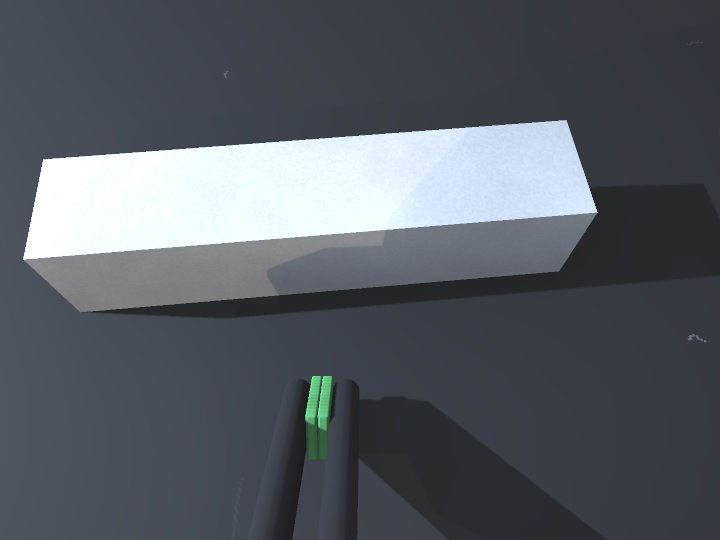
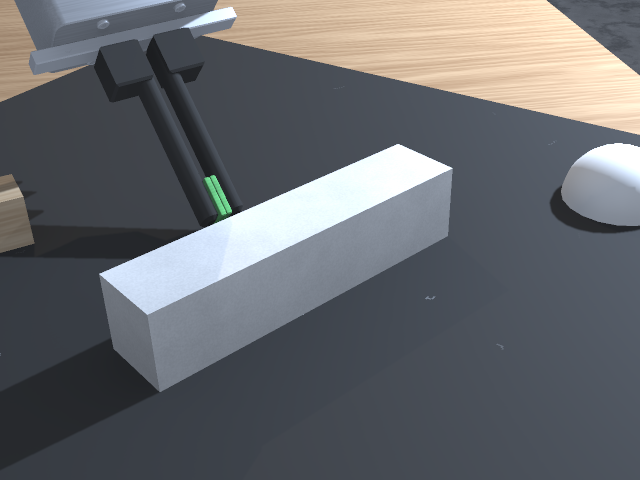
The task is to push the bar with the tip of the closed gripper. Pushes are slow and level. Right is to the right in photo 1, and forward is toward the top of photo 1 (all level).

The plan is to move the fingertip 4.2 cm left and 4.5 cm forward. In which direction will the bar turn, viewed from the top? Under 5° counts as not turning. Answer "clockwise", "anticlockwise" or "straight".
clockwise

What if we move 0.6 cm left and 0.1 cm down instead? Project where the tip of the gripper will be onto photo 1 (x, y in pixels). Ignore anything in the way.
[298, 397]

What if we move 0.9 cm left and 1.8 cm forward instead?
[290, 329]

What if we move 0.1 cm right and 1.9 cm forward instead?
[329, 324]

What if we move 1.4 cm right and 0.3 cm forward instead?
[380, 383]
